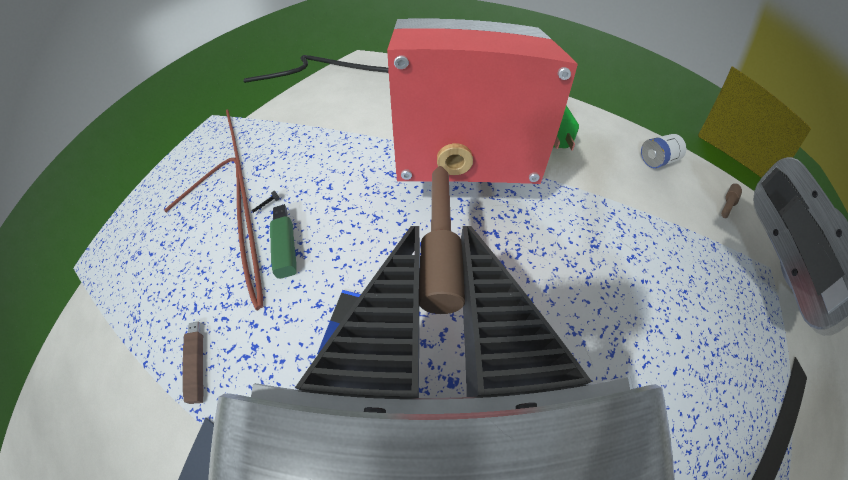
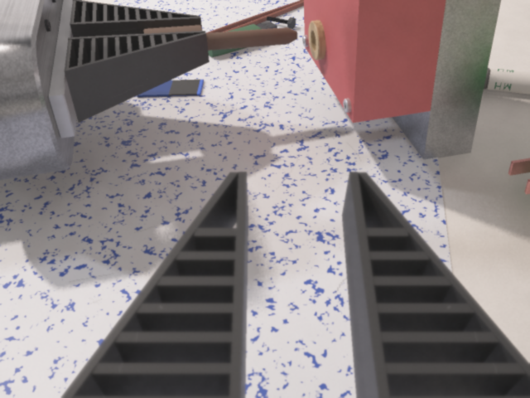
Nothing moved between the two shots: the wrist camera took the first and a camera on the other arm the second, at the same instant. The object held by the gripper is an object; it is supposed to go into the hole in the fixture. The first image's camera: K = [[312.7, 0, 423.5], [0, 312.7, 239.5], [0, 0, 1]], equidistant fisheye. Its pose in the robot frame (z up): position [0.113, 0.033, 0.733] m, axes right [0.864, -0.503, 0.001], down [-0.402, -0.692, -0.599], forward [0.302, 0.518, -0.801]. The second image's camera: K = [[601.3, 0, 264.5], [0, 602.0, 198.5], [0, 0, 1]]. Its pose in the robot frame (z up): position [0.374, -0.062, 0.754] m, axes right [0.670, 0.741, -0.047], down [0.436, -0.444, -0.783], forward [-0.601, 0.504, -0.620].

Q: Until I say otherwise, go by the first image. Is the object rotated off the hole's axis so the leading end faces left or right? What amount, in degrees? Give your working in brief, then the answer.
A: Leading end at [440, 169]
50 mm back along its center line: [441, 252]
If it were straight, that would be at [444, 256]
The difference has a component of 2.9 px left
At about 2.7 px/mm, that's 2.9 / 2.7 = 1.1 mm
Its rear end leans asin(1.1 / 50) = 1° that way, so its leading end points right
So: 1° right
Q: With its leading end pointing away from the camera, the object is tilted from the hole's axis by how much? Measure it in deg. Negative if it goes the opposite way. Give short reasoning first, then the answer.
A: Leading end at [440, 169]
50 mm back along its center line: [441, 252]
If it were straight, that would be at [444, 256]
The difference has a component of 3.8 px towards the camera
At about 1.52 px/mm, that's 3.8 / 1.52 = 2.5 mm
Its rear end leans asin(2.5 / 50) = 3° that way, so its leading end points away from the camera
So: 3
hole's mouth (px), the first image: [455, 162]
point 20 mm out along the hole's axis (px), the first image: [458, 190]
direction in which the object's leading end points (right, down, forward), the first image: [0.03, -0.77, 0.64]
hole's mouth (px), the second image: [313, 40]
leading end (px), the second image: [297, 35]
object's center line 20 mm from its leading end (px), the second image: [255, 38]
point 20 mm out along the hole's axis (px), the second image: [271, 46]
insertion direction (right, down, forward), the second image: [0.98, -0.16, 0.13]
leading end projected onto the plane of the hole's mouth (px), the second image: [308, 33]
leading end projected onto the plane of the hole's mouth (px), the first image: [439, 161]
